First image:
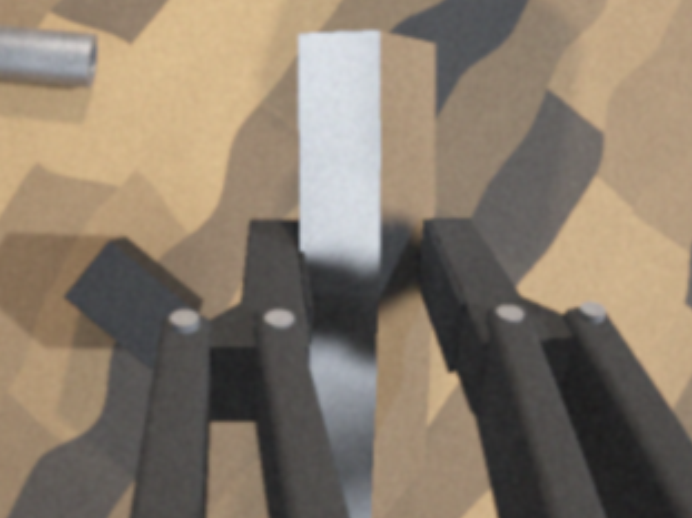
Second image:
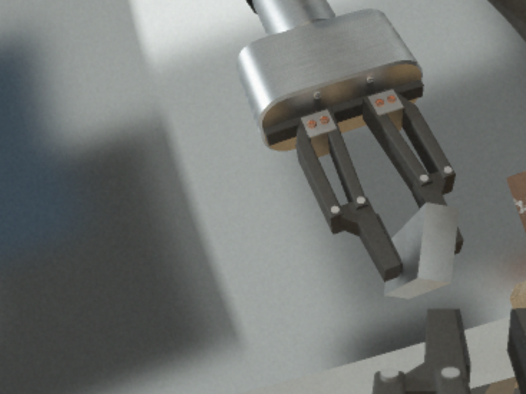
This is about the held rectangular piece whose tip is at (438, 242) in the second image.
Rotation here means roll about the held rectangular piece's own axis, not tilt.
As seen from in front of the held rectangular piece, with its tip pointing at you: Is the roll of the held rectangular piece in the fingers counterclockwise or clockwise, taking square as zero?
clockwise
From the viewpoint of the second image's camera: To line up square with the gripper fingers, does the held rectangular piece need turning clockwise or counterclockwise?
counterclockwise
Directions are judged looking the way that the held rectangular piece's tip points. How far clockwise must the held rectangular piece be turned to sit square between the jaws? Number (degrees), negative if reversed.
29.4
